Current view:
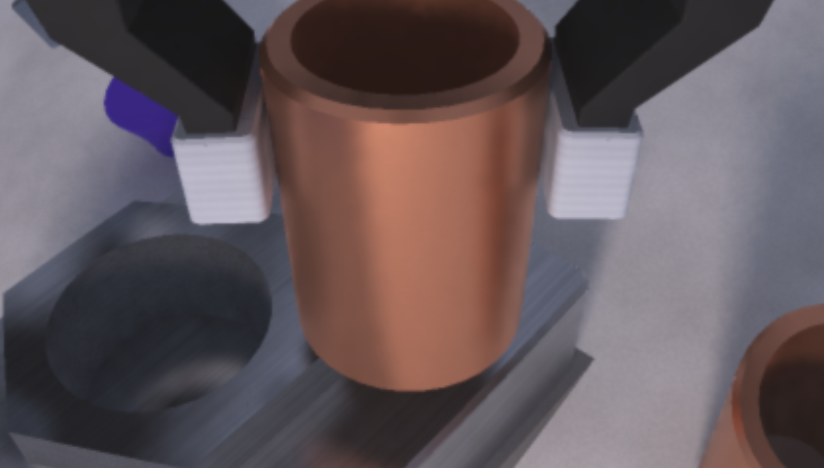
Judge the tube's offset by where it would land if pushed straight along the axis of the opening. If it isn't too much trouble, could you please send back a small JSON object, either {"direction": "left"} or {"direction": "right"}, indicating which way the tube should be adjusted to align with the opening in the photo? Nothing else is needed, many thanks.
{"direction": "left"}

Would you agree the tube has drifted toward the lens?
Yes

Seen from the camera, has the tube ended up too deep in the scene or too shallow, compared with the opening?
Too shallow

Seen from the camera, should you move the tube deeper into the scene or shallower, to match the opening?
Deeper
